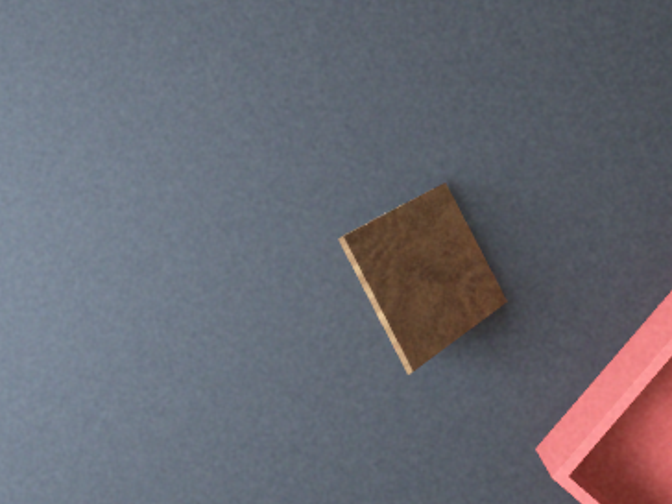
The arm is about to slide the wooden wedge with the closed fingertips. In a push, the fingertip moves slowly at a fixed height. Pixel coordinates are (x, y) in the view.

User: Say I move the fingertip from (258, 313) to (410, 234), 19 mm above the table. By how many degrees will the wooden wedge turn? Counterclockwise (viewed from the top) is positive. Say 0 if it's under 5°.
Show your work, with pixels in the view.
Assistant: In the view, it goes mostly right.
The center of mass is at (412, 278).
The push's line passes above the center of mass.
Pushing right, above the center of mass, turns it clockwise.
Answer: -47
